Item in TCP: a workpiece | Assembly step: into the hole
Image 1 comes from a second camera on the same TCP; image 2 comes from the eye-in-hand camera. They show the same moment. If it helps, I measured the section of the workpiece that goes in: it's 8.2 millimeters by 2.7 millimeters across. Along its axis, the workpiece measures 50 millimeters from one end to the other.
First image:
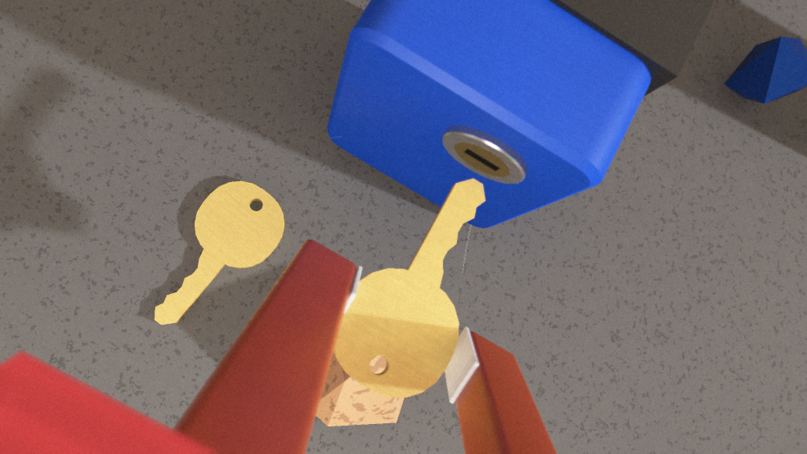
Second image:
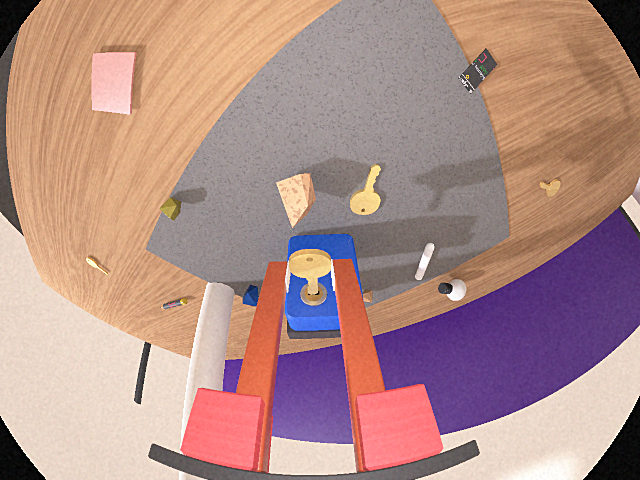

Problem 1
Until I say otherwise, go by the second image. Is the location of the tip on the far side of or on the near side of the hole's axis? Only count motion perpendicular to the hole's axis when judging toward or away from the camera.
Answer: near side
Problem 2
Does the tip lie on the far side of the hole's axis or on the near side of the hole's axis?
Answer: near side
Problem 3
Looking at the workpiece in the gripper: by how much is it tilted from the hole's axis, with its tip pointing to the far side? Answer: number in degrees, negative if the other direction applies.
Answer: 0
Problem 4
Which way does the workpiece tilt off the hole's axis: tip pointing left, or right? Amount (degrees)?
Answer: 0°
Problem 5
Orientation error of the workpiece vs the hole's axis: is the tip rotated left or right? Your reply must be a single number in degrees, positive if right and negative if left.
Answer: 0
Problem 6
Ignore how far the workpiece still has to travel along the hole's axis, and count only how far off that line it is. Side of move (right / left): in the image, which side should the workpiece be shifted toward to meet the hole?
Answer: Right
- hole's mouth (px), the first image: (481, 159)
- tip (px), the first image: (476, 182)
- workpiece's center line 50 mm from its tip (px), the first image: (366, 386)
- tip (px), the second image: (312, 293)
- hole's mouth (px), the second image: (313, 293)
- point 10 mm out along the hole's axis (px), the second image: (313, 286)
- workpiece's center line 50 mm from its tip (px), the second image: (309, 251)
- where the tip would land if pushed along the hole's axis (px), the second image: (312, 296)
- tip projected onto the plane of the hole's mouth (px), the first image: (489, 158)
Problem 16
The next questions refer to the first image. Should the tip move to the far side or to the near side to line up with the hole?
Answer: far side
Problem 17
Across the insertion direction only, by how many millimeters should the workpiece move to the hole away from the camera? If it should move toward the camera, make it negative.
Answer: +3 mm
